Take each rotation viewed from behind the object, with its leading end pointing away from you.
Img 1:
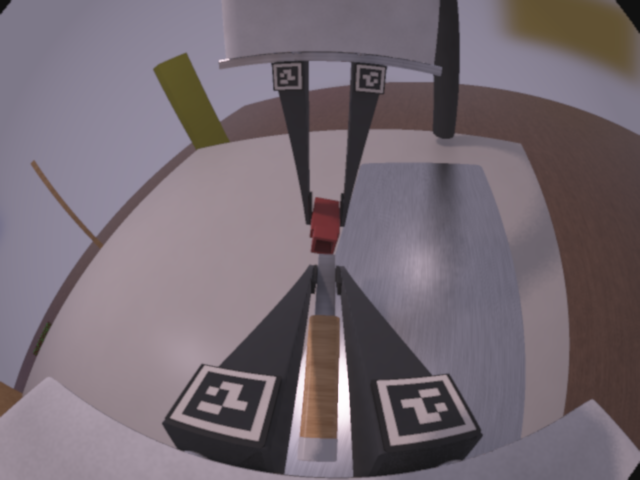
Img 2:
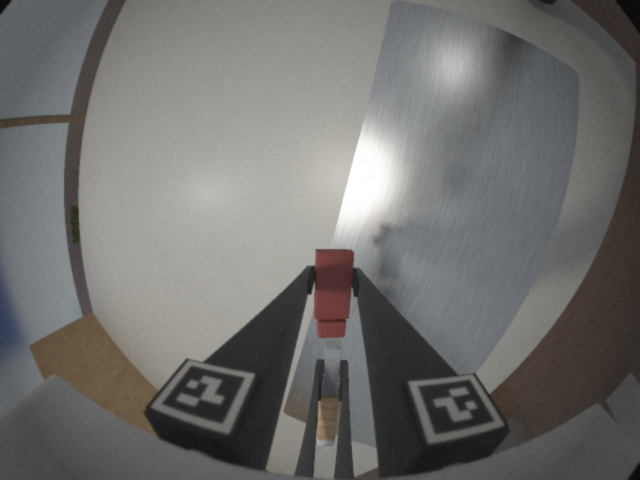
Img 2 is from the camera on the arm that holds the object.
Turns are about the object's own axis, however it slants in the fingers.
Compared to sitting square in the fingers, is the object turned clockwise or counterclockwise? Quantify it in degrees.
counterclockwise, 9°

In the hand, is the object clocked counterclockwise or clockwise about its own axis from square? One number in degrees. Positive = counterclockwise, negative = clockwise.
9
